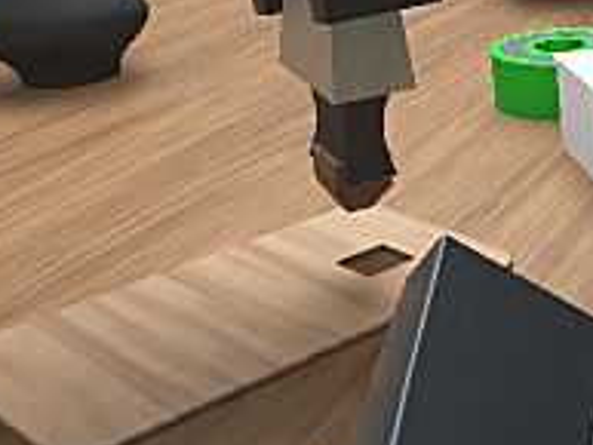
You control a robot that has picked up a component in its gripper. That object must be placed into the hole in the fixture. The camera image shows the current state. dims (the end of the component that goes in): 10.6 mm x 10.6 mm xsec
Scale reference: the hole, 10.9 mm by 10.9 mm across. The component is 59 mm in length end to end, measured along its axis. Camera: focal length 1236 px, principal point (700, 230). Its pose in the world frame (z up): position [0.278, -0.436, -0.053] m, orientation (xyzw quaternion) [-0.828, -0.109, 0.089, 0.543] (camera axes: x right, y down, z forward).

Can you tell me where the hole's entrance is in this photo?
(375, 260)
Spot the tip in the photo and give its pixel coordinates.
(355, 204)
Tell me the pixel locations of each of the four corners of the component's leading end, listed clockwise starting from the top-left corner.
(336, 202), (361, 196), (373, 206), (348, 213)
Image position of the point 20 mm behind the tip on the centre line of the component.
(348, 103)
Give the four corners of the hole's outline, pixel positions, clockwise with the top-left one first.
(334, 262), (381, 243), (417, 257), (369, 277)
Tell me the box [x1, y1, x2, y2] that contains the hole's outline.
[334, 243, 417, 277]
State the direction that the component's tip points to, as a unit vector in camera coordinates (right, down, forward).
[-0.07, 0.88, 0.47]
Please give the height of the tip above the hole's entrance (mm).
12
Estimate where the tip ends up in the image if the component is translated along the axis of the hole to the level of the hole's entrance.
(363, 262)
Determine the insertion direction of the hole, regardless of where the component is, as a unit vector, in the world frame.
[0.00, 0.00, -1.00]
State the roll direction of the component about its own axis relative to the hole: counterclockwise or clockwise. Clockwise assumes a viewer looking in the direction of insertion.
clockwise
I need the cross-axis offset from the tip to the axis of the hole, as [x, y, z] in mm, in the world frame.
[1.7, 1.4, 0.0]
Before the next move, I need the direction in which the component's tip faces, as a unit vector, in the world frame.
[-0.12, 0.05, -0.99]
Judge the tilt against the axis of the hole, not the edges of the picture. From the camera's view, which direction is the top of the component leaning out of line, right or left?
Right
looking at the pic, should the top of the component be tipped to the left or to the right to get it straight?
left
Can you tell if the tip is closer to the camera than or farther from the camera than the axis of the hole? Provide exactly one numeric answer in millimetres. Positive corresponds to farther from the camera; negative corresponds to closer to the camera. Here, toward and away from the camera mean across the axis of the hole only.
0
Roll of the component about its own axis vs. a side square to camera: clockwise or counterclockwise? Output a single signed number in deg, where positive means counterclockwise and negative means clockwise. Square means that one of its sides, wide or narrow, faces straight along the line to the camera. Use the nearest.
24
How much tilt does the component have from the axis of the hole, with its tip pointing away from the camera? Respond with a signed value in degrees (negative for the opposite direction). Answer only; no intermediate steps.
6
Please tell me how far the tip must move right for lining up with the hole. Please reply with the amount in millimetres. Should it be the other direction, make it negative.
2
